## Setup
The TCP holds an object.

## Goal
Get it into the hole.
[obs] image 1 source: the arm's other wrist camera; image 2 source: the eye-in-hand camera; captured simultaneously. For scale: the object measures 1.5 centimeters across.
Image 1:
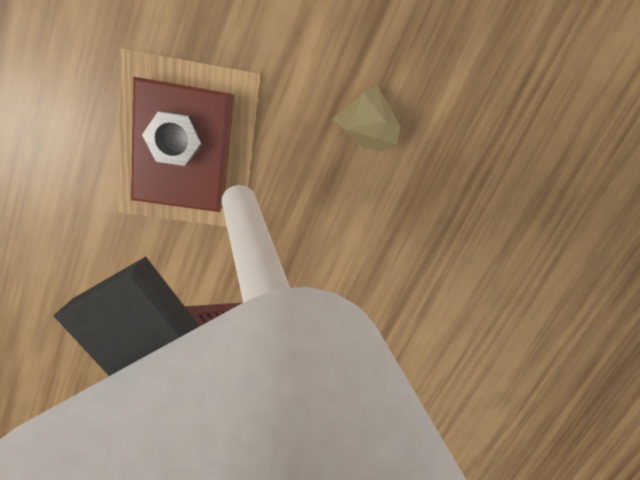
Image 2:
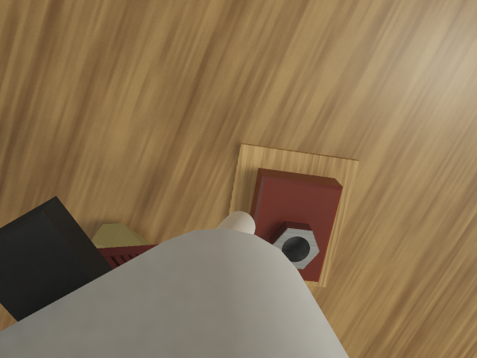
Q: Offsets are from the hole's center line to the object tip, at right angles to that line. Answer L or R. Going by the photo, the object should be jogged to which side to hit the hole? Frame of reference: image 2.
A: R
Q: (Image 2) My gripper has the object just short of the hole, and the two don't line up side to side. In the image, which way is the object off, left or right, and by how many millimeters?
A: Left, 23.5 mm
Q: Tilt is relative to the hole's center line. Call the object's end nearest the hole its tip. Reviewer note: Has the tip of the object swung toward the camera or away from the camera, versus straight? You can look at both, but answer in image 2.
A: The tip has swung 17° away from the camera.
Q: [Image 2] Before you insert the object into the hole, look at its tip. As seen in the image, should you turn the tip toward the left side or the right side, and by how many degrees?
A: The left side, 8 degrees
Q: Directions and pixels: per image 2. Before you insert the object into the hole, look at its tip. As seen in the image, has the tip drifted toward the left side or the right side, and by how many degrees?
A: The right side, 8 degrees
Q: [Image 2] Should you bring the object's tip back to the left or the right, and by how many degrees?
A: The left, 8°
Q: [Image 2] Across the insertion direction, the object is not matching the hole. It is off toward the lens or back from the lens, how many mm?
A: Toward the lens, 34.4 mm.
